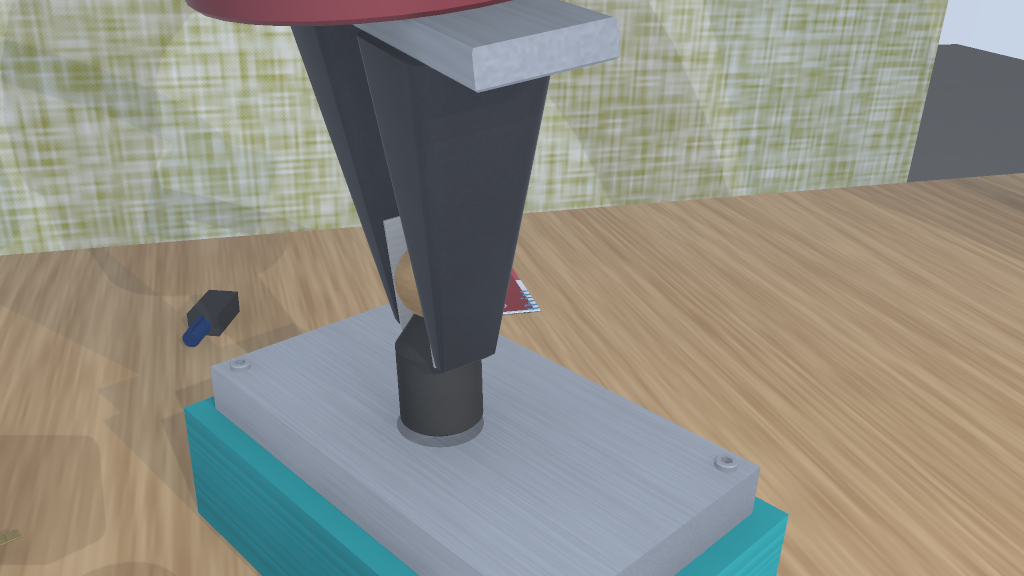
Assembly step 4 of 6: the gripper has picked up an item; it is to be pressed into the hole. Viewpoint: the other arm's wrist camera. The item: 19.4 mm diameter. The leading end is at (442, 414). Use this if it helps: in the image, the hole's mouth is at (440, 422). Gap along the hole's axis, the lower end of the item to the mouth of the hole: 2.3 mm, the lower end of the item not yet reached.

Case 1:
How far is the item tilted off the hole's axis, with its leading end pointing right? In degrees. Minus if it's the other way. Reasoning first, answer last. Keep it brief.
Leading end at (442, 414)
10 mm back along its center line: (439, 377)
If it were straight, that would be at (442, 377)
The difference has a component of 2.1 px left
At about 4.36 px/mm, that's 2.1 / 4.36 = 0.5 mm
Its top leans asin(0.5 / 10) = 3° that way, so its leading end points right
Answer: 3
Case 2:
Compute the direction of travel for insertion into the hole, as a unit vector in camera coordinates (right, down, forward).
[-0.03, 0.91, 0.42]
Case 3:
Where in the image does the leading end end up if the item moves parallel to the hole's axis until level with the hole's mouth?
(442, 422)
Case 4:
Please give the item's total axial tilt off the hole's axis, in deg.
3°
